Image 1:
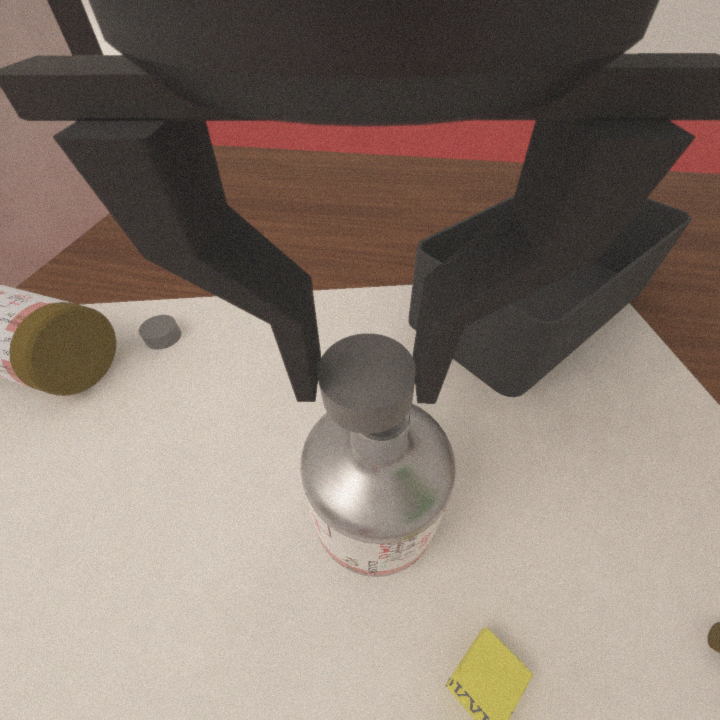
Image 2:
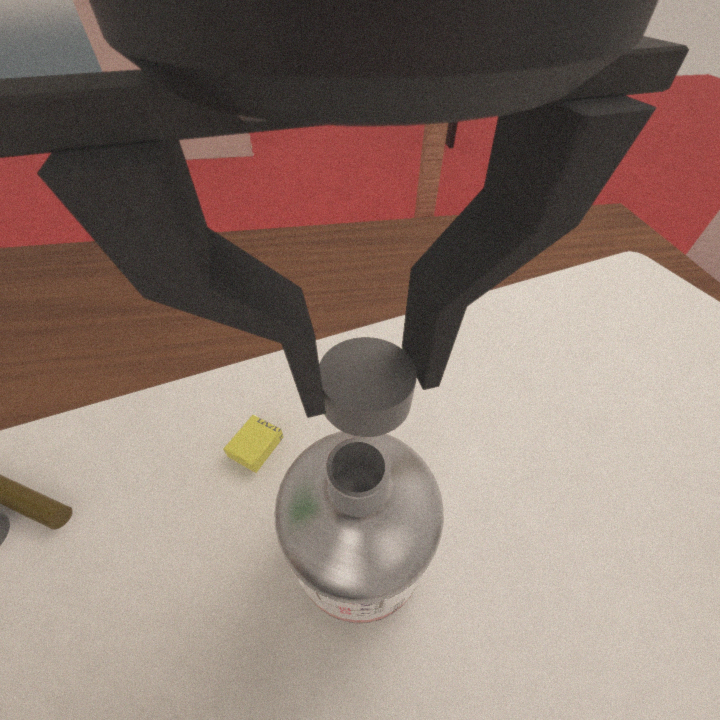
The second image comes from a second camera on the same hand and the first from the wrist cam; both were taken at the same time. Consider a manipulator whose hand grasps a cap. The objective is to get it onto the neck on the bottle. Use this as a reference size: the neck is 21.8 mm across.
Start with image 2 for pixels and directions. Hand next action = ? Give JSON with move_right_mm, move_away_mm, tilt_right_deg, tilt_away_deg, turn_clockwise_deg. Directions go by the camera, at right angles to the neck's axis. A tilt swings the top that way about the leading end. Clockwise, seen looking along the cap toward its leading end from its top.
{"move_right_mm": -2.4, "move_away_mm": -9.7, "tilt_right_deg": -2, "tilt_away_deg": -2, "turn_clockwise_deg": 0}
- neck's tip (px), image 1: [380, 415]
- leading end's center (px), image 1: [367, 394]
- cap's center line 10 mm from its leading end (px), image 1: [366, 373]
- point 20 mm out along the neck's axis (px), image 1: [382, 381]
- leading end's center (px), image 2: [365, 398]
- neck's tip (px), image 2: [358, 466]
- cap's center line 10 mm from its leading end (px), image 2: [367, 376]
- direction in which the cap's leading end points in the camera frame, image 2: [-0.03, 0.69, 0.73]
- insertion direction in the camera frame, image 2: [0.00, 0.66, 0.75]
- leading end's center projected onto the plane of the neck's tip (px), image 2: [365, 439]
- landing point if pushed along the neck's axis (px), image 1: [366, 436]
